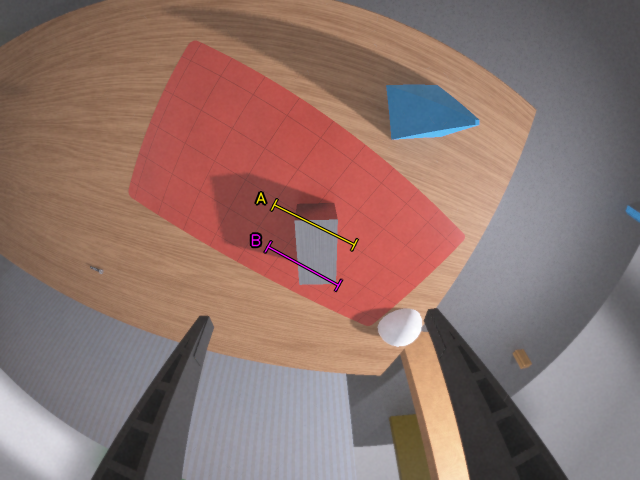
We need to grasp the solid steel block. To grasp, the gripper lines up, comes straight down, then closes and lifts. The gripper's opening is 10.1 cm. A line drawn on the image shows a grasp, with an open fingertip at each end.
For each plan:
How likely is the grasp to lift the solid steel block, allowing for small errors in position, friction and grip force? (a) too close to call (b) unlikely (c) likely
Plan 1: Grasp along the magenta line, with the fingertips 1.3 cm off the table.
b
